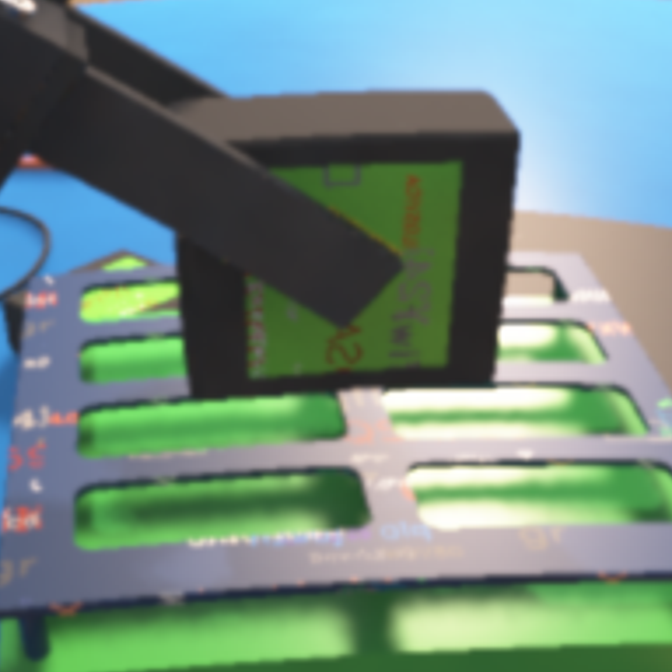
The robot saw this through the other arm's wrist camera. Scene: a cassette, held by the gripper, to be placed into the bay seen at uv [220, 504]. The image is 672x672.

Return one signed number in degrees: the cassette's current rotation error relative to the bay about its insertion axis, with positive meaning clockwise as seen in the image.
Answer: -2

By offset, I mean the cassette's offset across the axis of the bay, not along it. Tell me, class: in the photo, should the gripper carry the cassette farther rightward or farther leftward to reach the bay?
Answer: It should carry it farther leftward.

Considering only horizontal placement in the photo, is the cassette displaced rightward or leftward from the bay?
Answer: It's displaced rightward.

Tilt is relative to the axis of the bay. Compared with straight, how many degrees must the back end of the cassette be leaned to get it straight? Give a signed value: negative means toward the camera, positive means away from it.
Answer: +5°

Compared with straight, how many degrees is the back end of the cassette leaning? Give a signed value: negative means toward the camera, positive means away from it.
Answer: -5°

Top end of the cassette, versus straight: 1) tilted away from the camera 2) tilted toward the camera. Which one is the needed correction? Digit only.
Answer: 1
